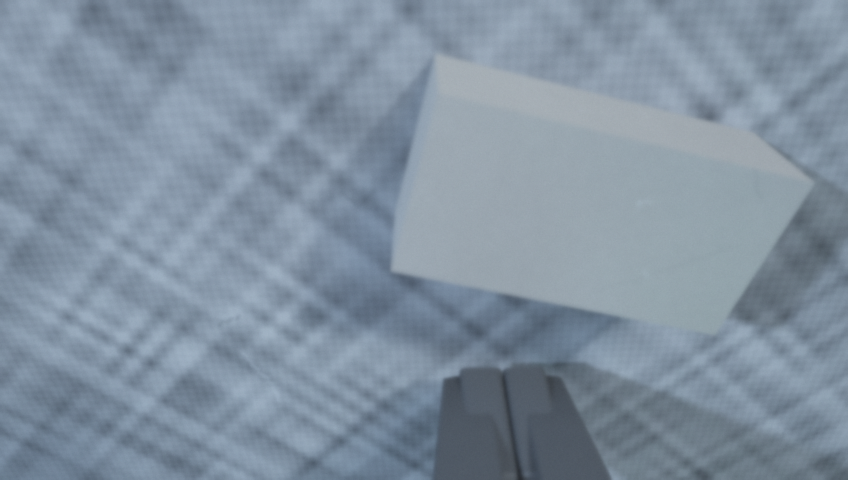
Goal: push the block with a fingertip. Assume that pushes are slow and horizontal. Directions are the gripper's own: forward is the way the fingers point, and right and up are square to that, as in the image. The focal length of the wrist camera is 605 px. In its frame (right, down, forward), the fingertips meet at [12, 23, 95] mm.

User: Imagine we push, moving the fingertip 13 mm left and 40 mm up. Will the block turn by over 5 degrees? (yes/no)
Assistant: yes

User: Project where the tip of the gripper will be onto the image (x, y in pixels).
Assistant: [413, 152]

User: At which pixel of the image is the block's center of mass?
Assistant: [579, 199]
